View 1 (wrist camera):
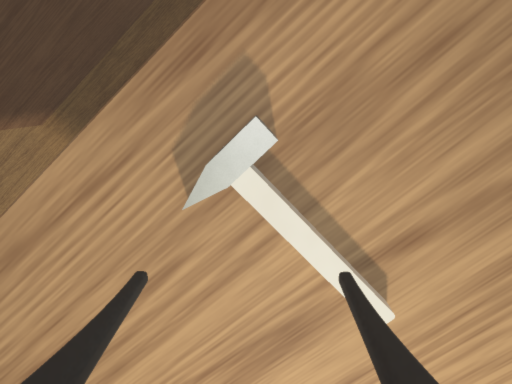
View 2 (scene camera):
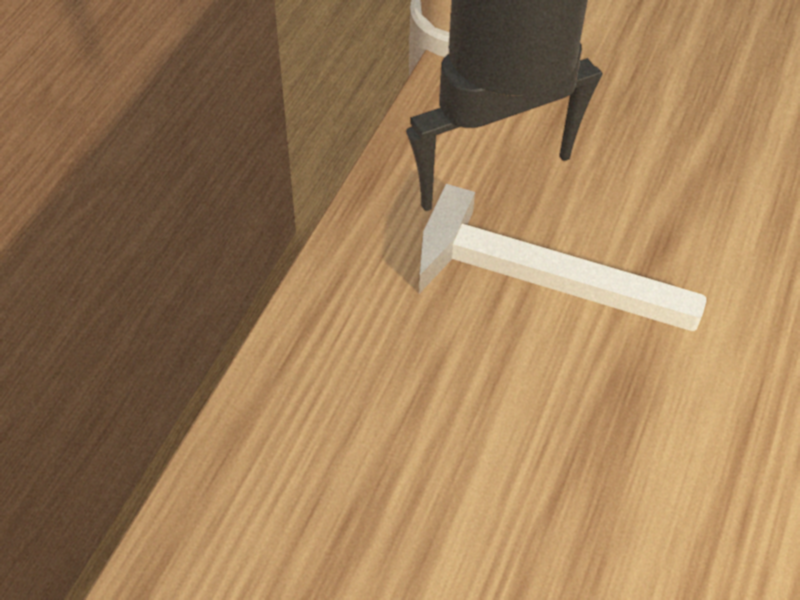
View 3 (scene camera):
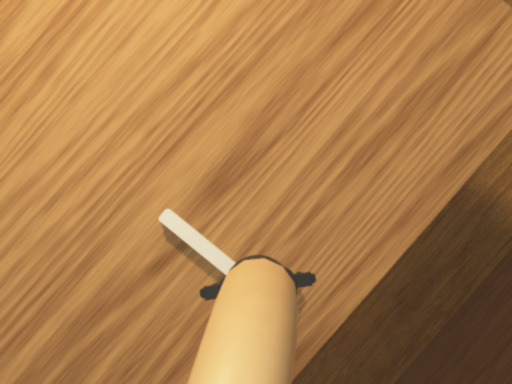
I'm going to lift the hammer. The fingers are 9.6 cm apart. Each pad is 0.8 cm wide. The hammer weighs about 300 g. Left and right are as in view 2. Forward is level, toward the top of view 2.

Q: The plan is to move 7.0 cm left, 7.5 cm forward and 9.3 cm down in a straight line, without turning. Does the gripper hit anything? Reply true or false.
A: false
